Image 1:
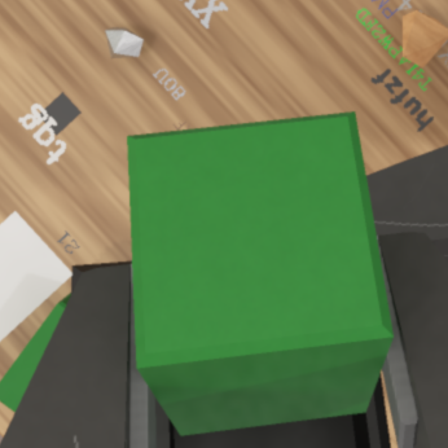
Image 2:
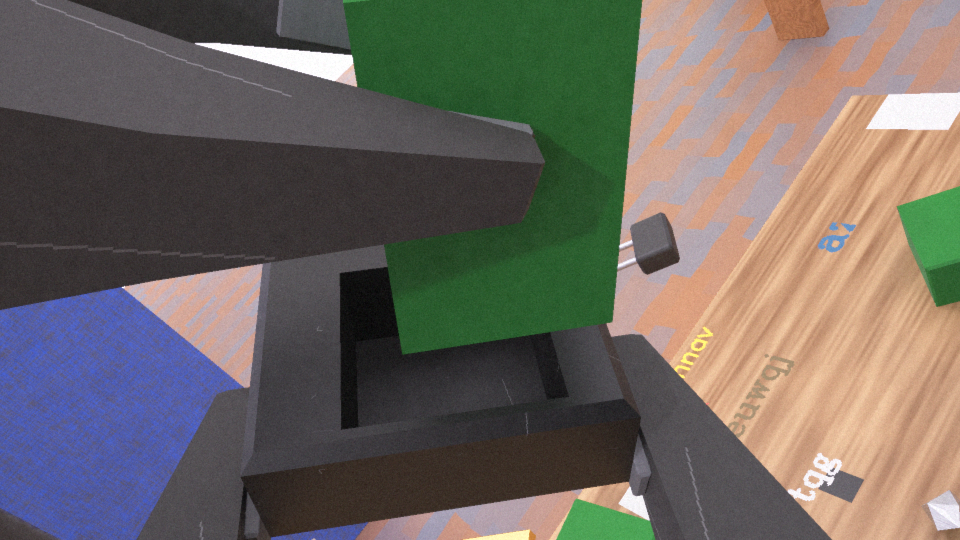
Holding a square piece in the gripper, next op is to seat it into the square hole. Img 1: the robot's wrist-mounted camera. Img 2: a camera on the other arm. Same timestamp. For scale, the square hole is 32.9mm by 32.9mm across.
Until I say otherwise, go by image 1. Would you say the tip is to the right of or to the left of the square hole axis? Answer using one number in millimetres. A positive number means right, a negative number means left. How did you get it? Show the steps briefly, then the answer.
Tip at [264, 333], square hole at [266, 395]
Gap along the axis ≈ 9.9 mm
Pushed straight in, it lands at [262, 348]
Its miss has a component of 4.9 px left
Scale that way ≈ 5.87 px/mm
Offset = 4.9 / 5.87 = 0.8 mm
So: -0.8

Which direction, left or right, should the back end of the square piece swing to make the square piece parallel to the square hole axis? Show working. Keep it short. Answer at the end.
Tip at [264, 333]
30 mm back along its center line: [258, 277]
If it were straight, that would be at [271, 276]
The difference has a component of 13.1 px left
At about 7.39 px/mm, that's 13.1 / 7.39 = 1.8 mm
Its back end leans asin(1.8 / 30) = 3° that way, so its tip points right
So: right

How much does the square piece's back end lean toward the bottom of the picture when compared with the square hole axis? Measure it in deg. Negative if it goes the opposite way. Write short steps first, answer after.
Tip at [264, 333]
30 mm back along its center line: [258, 277]
If it were straight, that would be at [271, 276]
The difference has a component of 1.2 px toward the bottom of the picture
At about 7.15 px/mm, that's 1.2 / 7.15 = 0.2 mm
Its back end leans asin(0.2 / 30) = 0° that way
So: 0

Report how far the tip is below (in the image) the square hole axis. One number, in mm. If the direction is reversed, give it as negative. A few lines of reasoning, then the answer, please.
Tip at [264, 333], square hole at [266, 395]
Gap along the axis ≈ 9.9 mm
Pushed straight in, it lands at [262, 348]
Its miss has a component of 46.6 px toward the top of the picture
Scale that way ≈ 5.96 px/mm
Offset = 46.6 / 5.96 = 7.8 mm
So: -7.8

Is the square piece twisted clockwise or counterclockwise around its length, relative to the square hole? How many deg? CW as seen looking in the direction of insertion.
1° counterclockwise

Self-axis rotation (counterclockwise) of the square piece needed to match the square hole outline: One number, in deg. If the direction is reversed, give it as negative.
-1
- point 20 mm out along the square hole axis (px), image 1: [271, 368]
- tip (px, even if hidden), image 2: [490, 277]
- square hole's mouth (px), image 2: [443, 329]
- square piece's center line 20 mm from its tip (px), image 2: [484, 163]
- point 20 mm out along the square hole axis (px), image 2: [433, 233]
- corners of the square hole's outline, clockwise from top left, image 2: [339, 272], [525, 249], [568, 396], [341, 429]
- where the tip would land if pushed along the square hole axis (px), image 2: [492, 322]

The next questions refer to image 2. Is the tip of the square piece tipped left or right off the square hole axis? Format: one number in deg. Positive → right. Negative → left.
0
